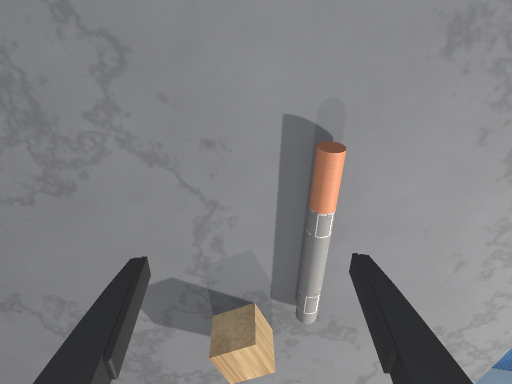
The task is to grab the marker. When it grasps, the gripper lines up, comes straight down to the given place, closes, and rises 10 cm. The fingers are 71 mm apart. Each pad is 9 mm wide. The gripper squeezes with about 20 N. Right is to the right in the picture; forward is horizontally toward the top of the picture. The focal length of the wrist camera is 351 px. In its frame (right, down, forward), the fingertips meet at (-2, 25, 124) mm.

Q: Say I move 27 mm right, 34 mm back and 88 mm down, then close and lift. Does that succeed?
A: Yes

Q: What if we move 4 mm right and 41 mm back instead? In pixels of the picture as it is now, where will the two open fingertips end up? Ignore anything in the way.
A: (174, 338) and (345, 334)

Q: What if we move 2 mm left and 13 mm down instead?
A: (153, 241) and (337, 238)

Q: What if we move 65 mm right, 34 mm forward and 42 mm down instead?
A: (321, 129) and (494, 127)
